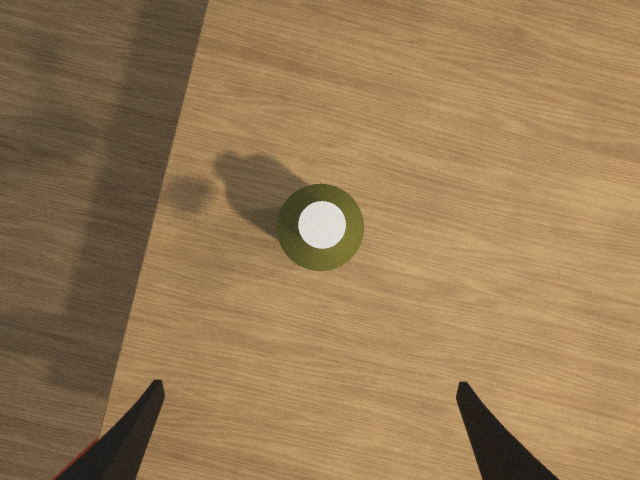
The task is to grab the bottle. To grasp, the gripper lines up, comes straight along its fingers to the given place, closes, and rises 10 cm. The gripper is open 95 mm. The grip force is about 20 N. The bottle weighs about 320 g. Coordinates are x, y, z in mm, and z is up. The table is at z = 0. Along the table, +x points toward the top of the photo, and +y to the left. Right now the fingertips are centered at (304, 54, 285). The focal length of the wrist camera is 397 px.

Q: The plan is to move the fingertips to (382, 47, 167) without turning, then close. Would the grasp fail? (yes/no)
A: yes

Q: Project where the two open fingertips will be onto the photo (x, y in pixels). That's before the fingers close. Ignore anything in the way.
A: (246, 190) and (400, 192)

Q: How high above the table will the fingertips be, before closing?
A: 167 mm
